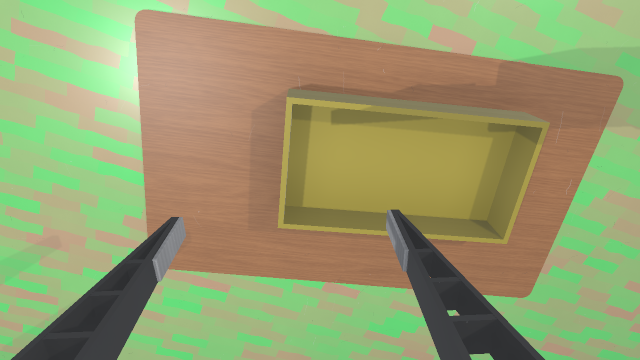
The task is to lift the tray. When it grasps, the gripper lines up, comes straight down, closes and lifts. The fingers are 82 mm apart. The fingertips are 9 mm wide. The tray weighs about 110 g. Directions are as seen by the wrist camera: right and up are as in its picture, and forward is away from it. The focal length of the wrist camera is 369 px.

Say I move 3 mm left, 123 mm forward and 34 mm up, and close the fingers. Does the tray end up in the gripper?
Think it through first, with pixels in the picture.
Open fingertips: (242, 158) and (352, 155)
Their height above the table: 18 mm
Way in: clear.
The fingers overlap it by 14 mm from their tips.
Width at the pads: 4 mm
Once gripped, the pads press on it head-on.
Weight: about 110 g
Center of mass: (400, 166), 88 mm horizontally from the middle of where it's gripped
The pads can hold that.
Answer: Yes

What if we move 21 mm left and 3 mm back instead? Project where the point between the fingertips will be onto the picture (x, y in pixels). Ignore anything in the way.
(233, 223)

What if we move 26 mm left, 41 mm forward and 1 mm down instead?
(243, 215)
